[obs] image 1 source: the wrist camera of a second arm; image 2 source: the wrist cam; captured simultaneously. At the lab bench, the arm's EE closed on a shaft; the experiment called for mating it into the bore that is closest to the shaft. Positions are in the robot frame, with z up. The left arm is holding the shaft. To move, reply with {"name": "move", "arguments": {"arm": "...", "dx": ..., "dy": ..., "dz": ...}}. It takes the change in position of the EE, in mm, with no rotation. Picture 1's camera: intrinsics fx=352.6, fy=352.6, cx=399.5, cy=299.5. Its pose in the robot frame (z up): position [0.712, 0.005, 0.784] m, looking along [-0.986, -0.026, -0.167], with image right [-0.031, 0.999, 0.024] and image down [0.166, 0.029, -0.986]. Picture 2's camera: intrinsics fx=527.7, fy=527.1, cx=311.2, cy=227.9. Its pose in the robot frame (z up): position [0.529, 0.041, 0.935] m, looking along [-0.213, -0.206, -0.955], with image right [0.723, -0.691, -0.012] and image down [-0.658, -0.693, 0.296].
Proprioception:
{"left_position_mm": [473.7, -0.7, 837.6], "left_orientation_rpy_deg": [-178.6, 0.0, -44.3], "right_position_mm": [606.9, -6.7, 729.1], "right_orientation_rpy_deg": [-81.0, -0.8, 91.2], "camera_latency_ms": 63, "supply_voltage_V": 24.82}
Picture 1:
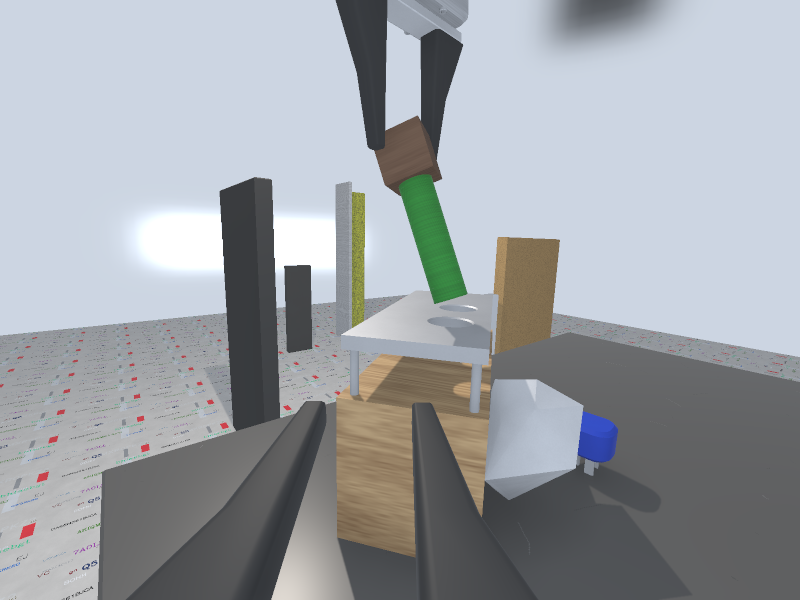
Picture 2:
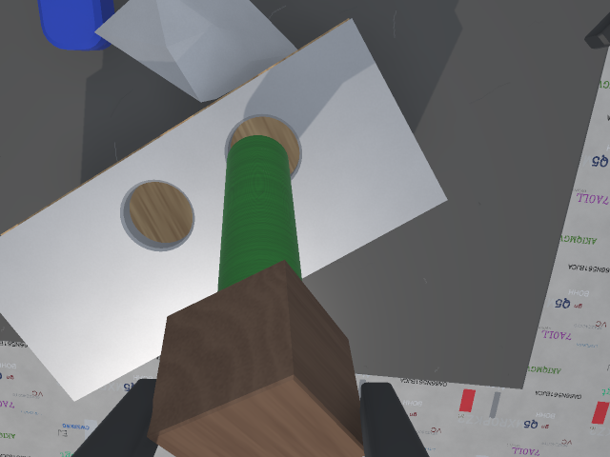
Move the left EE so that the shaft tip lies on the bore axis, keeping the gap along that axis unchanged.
{"name": "move", "arguments": {"arm": "left", "dx": 1.1, "dy": 0.3, "dz": 0.0}}
